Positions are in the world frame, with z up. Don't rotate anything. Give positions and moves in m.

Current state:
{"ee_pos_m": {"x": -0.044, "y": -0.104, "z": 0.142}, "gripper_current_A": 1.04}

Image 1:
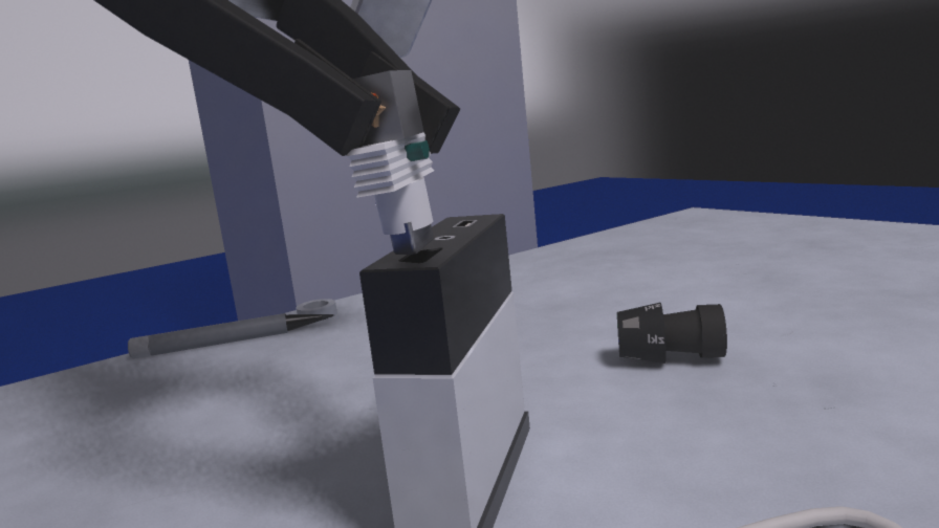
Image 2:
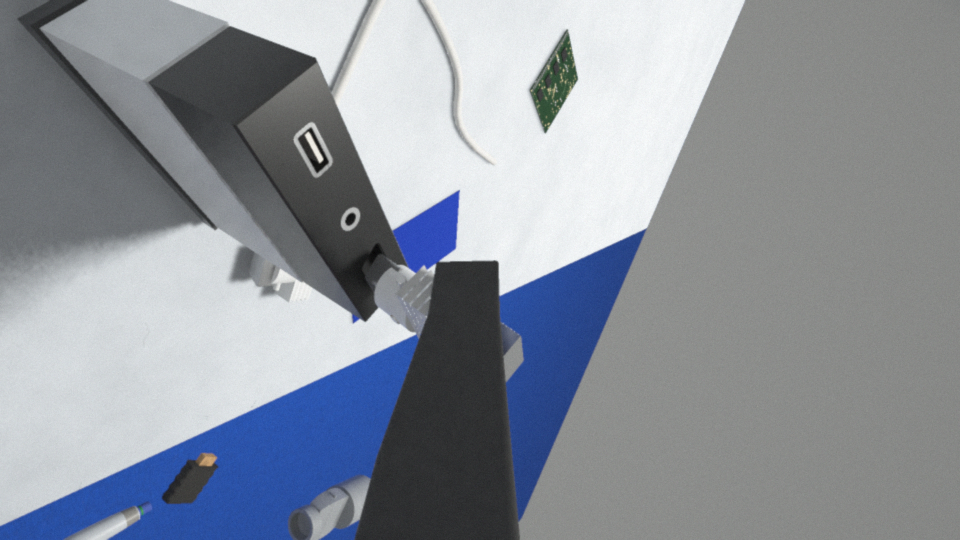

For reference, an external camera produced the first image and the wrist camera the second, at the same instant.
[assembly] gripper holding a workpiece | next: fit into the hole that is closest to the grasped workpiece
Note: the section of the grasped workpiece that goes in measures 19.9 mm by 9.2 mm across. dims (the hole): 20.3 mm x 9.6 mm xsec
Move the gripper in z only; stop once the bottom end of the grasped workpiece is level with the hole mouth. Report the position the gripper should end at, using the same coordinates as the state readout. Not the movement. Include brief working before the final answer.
Now at {"x": -0.044, "y": -0.104, "z": 0.142}
Move by {"x": 0.000, "y": 0.000, "z": -0.003}
x: -0.044 + 0.000 = -0.044
y: -0.104 + 0.000 = -0.104
z: 0.142 - 0.003 = 0.139
Final answer: {"x": -0.044, "y": -0.104, "z": 0.139}
